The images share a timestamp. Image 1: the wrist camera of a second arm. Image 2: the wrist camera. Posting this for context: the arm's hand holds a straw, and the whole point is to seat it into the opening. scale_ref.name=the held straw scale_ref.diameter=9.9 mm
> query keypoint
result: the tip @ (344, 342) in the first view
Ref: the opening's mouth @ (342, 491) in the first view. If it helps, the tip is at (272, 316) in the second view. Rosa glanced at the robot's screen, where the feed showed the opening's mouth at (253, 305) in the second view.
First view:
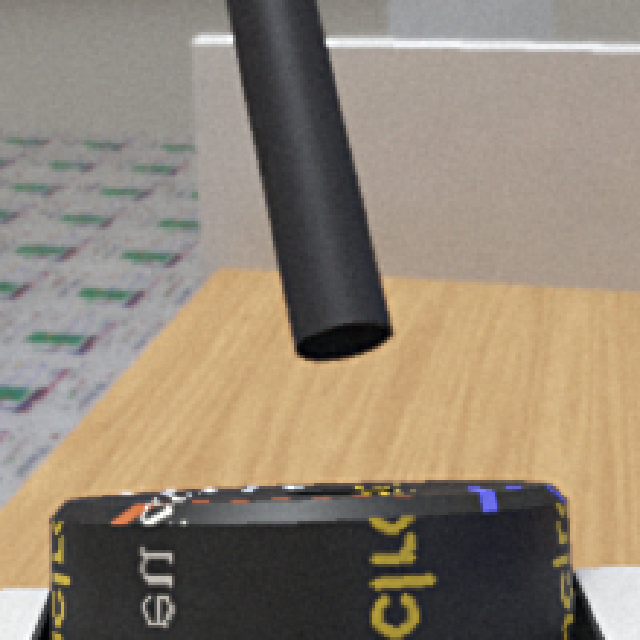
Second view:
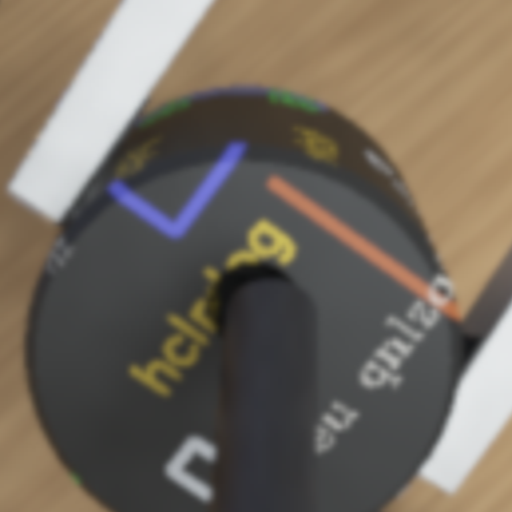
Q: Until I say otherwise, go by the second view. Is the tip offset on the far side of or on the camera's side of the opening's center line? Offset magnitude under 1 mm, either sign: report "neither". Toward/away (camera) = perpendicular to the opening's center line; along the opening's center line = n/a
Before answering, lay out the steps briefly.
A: The second view: tip at (272, 316), opening at (253, 305)
The first view: tip at (344, 342), opening at (342, 491)
Let g be the gap along the axis, d the offset away from the second view's camera, and s the offset to the right in the second view
s ≈ 2.1 mm
In the second view it looks 1.2 mm out along the axis: 0.32 g + 0.95 d - 0.02 s = 1.2
In the first view it looks 14.4 mm out along the axis: 1.0 g + 0.03 d - 0.02 s = 14.4
Solving: g = 14.5 mm, d = -3.6 mm
Answer: Camera's side
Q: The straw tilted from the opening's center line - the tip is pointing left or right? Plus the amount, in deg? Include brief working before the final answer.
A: Tip at (272, 316)
20 mm back along its center line: (265, 443)
If it were straight, that would be at (275, 385)
The difference has a component of 11.1 px left
At about 10.51 px/mm, that's 11.1 / 10.51 = 1.1 mm
Its back end leans asin(1.1 / 20) = 3° that way, so its tip points right
Answer: 3° right
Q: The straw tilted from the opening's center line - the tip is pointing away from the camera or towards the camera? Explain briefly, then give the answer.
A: If it were straight, the straw would be seen about 19° from end-on
It's seen about 38° from end-on
Its back end leans 38 - 19 = 19° away from the camera, so its tip points towards the camera
Answer: Towards
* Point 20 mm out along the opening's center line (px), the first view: (335, 292)
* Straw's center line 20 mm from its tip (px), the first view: (306, 165)
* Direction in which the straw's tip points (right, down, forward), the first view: [0.19, 0.90, -0.40]
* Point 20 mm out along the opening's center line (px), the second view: (254, 366)
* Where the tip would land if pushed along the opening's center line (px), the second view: (270, 276)
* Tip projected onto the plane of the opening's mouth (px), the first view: (350, 493)
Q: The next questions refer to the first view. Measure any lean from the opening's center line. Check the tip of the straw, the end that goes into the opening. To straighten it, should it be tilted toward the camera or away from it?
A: Away from it
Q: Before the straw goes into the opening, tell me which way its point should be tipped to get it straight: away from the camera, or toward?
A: Away
